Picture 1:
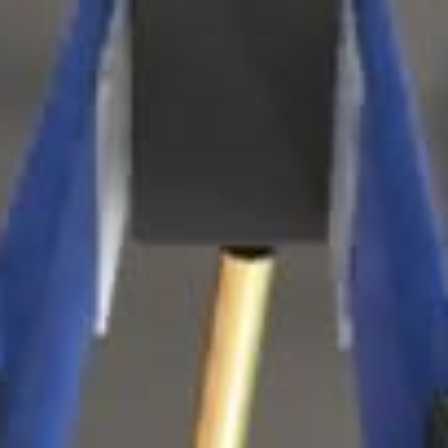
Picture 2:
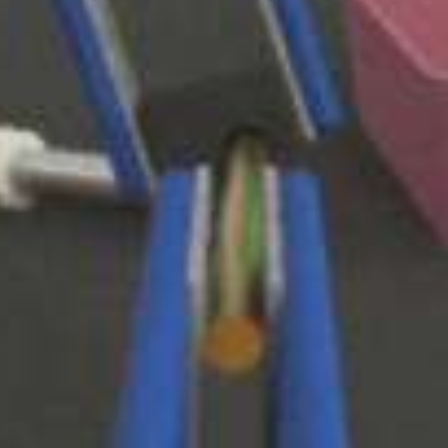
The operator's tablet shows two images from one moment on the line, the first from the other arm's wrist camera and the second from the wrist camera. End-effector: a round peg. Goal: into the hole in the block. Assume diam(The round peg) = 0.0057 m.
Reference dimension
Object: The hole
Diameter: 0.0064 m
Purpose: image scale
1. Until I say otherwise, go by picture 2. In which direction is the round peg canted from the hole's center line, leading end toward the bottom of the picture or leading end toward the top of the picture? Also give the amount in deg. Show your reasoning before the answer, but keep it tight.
Leading end at [246, 154]
50 mm back along its center line: [235, 299]
If it were straight, that would be at [245, 185]
The difference has a component of 115.7 px toward the bottom of the picture
At about 10.02 px/mm, that's 115.7 / 10.02 = 11.5 mm
Its tail end leans asin(11.5 / 50) = 13° that way, so its leading end points toward the top of the picture
Final answer: 13 deg up
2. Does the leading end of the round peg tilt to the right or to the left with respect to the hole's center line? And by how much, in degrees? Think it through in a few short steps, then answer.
Leading end at [246, 154]
50 mm back along its center line: [235, 299]
If it were straight, that would be at [245, 185]
The difference has a component of 9.0 px to the left
At about 10.1 px/mm, that's 9.0 / 10.1 = 0.9 mm
Its tail end leans asin(0.9 / 50) = 1° that way, so its leading end points to the right
Final answer: 1 deg right
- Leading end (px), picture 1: [247, 246]
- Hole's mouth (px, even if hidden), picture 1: [250, 212]
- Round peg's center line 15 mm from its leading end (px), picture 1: [231, 356]
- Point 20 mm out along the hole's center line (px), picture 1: [244, 383]
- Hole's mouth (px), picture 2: [247, 151]
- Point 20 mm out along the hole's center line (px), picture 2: [246, 161]
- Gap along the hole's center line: 3.9 mm
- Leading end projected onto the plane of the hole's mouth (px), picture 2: [246, 152]
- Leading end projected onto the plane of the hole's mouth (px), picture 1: [249, 211]
